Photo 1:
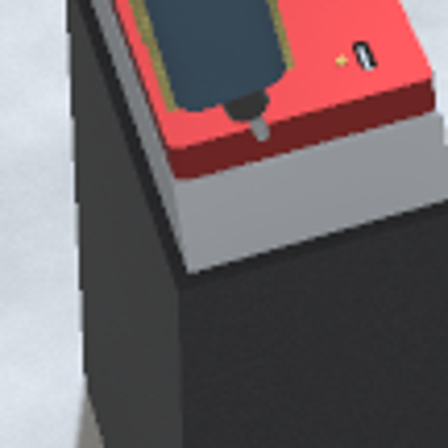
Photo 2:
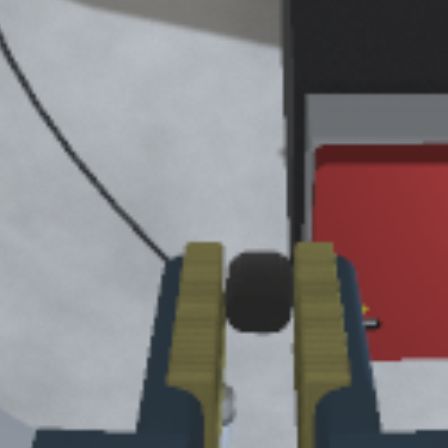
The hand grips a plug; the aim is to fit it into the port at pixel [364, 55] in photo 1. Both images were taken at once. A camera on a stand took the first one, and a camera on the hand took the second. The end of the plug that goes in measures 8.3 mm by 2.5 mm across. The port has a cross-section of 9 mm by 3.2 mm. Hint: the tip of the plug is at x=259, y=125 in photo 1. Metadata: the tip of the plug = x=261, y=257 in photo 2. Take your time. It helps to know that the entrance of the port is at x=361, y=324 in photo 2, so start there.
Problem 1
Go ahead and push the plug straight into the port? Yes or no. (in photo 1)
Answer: No. Swing the plug's back end 13.8 deg right and 3.6 deg farther from the camera, pivoting on its leading end. Move the plug 20 mm right and 25 mm farther from the camera. Then push it straight in.
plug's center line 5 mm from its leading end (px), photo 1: x=249, y=107
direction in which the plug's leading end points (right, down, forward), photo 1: [0.29, 0.75, 0.59]
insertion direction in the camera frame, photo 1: [0.07, 0.84, 0.53]
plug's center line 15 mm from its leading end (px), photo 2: x=259, y=287
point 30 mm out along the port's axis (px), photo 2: x=373, y=423
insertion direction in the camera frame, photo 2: [0.00, -0.42, 0.91]
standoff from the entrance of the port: 9 mm
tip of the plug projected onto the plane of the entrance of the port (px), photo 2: x=261, y=230
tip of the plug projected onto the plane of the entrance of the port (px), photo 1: x=265, y=165
